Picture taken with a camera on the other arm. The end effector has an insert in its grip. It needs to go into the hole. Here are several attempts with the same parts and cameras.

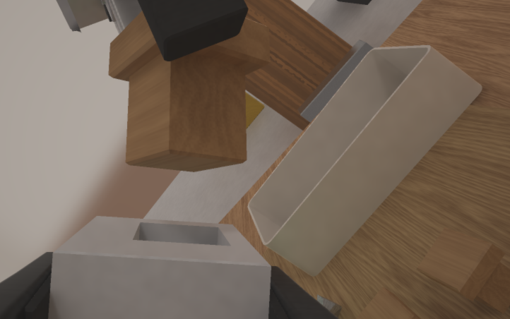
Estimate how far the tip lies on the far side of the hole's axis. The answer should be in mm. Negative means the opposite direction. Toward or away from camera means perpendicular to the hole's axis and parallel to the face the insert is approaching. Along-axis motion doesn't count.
-4
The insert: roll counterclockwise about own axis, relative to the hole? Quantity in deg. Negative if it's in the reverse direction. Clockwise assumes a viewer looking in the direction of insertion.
31
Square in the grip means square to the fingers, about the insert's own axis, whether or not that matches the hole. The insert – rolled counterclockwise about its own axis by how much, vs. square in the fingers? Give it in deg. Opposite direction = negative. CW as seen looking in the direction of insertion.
31
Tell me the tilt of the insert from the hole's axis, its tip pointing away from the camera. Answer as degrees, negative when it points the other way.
-10
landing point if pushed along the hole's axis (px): [179, 235]

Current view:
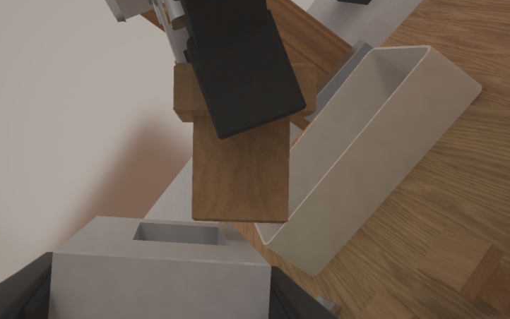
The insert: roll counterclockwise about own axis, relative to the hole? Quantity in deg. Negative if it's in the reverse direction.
-4
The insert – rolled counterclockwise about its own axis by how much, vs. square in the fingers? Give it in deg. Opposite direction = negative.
0
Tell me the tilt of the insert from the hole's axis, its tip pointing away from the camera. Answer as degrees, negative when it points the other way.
2
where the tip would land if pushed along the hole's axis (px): [233, 236]

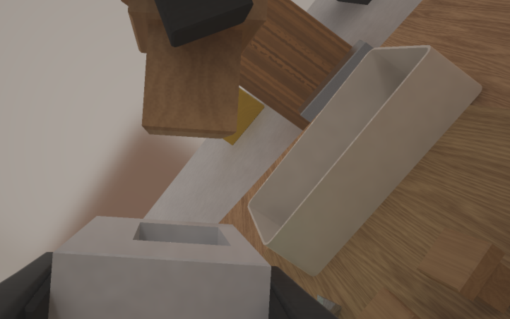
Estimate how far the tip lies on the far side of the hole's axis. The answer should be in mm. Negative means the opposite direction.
0
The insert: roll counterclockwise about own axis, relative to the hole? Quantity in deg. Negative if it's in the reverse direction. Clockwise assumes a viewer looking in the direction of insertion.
0
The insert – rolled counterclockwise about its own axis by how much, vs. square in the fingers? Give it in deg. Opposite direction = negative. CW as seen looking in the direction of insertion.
0
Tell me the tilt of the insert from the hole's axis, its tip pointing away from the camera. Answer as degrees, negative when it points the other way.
0
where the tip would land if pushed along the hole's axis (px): [180, 232]

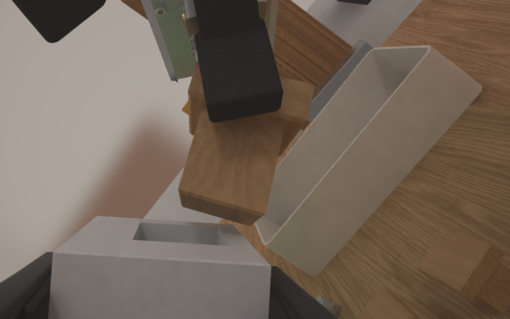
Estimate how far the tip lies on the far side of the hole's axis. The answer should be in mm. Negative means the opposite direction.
6
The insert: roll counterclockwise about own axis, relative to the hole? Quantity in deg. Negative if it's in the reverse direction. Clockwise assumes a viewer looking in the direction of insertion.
-7
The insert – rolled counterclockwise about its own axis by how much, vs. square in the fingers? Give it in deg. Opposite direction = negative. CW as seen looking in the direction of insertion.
8
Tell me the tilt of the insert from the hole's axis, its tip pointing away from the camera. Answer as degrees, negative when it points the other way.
-17
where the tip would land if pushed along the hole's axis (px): [216, 231]

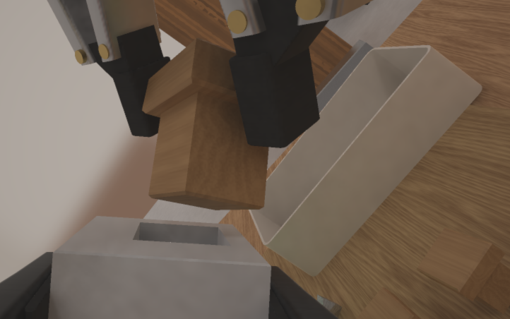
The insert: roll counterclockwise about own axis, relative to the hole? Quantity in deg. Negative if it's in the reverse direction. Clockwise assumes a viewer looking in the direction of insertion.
24
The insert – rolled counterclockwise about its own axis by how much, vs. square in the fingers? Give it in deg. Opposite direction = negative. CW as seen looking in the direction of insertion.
-19
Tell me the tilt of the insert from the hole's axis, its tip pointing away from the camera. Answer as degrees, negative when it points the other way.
-13
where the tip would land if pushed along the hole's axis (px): [200, 234]

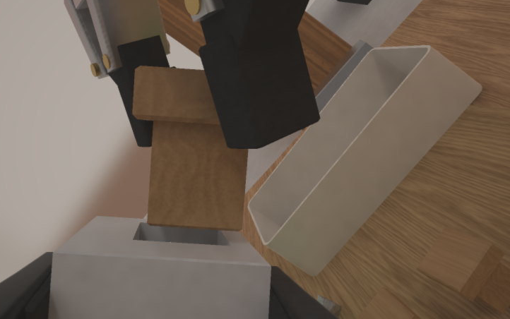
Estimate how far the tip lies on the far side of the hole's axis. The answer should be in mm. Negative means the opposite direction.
0
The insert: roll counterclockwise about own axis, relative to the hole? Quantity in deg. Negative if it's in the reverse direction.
0
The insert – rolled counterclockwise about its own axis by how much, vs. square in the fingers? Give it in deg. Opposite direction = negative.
-26
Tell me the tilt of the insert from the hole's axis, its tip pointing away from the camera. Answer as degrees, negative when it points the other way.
5
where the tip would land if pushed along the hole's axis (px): [190, 233]

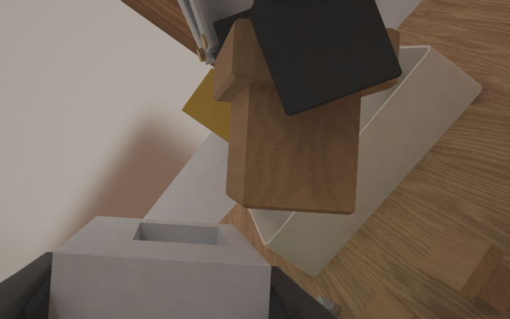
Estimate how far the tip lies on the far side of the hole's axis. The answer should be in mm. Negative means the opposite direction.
-10
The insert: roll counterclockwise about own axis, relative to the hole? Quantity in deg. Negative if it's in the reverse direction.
0
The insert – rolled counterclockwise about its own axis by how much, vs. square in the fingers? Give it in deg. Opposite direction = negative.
0
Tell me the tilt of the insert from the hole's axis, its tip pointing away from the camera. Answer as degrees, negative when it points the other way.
0
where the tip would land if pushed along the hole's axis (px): [279, 251]
